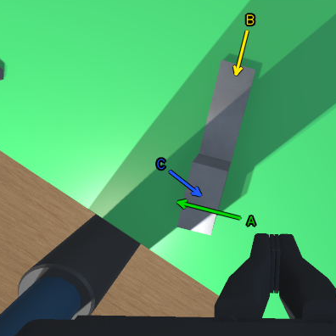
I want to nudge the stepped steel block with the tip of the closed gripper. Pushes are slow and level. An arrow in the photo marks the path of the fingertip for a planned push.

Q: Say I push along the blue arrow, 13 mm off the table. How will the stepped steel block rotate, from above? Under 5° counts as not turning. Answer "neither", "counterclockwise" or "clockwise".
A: counterclockwise
